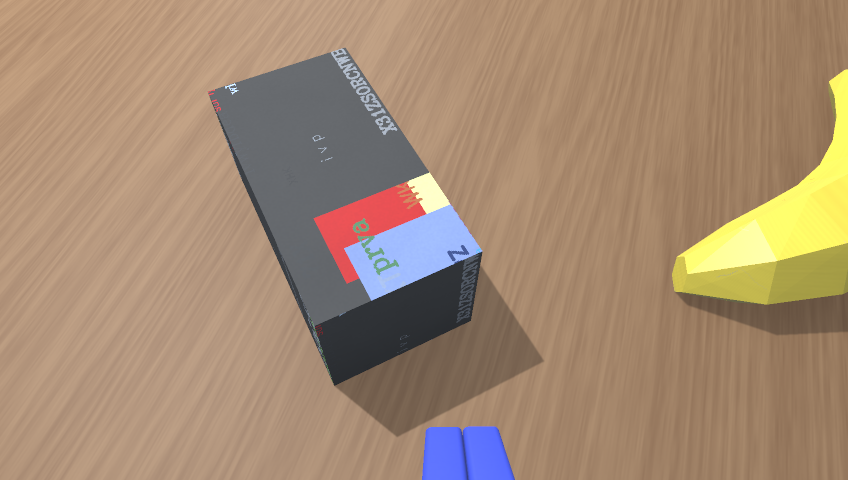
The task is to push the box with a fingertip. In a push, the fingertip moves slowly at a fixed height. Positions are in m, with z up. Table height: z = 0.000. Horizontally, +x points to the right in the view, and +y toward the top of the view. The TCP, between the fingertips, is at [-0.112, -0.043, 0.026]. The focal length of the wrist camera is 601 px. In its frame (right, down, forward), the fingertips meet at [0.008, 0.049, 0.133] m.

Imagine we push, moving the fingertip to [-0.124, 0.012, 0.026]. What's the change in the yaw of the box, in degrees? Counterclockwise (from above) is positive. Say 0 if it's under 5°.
7
